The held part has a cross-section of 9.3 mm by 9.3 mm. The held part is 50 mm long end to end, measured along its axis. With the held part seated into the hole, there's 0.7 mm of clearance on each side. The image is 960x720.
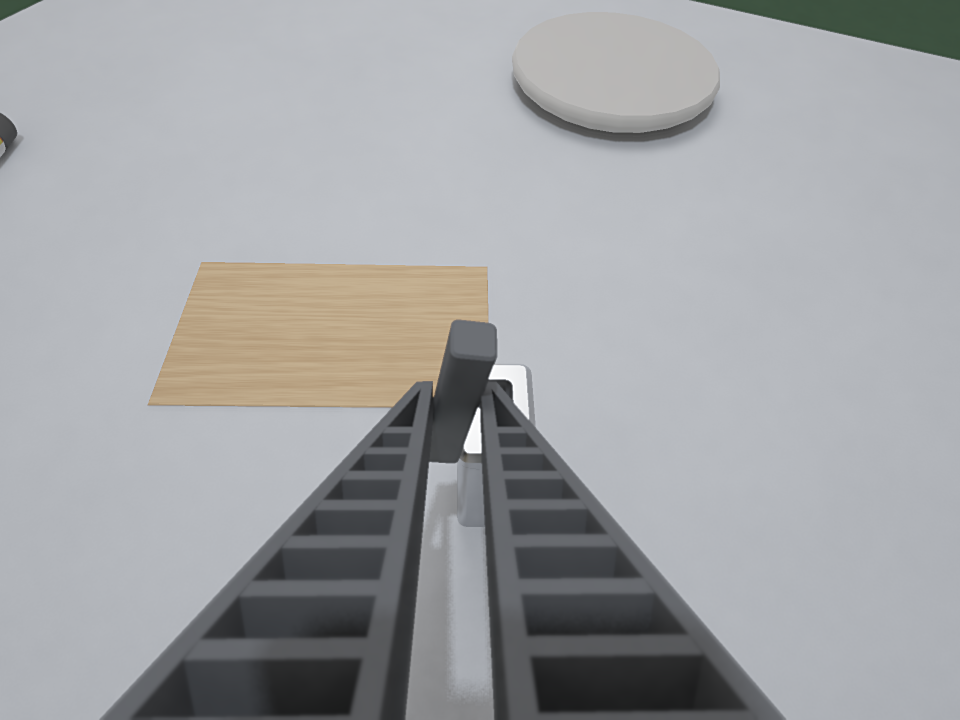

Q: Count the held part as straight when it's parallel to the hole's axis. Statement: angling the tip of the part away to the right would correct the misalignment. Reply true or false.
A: true
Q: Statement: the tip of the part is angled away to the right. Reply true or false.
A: false
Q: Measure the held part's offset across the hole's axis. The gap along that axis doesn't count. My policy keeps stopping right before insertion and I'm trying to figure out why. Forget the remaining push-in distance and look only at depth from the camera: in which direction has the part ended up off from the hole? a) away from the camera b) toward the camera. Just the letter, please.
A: b
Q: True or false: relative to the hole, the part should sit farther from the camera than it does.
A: True
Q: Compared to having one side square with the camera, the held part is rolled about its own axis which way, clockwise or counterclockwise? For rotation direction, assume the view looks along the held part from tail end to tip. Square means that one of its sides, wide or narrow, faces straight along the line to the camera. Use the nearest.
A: Counterclockwise
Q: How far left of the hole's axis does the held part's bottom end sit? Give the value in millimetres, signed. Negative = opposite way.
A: 14.1
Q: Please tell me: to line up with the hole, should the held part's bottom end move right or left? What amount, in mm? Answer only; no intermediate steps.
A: 14.1 mm right
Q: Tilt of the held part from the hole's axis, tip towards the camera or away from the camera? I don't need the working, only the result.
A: Away
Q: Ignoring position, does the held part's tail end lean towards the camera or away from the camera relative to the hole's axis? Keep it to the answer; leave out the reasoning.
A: Towards
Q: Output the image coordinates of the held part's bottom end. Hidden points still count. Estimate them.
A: [441, 447]
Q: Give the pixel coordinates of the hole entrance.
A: [494, 394]
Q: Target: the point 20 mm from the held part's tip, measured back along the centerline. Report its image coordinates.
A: [452, 411]
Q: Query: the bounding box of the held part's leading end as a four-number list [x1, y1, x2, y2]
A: [425, 432, 457, 462]
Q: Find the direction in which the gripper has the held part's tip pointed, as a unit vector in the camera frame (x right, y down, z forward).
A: [-0.18, 0.55, 0.82]
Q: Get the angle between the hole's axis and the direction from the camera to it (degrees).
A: 33
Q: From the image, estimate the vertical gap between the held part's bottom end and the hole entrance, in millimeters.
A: 0.9
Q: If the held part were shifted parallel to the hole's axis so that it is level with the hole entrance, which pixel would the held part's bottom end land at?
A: [441, 449]
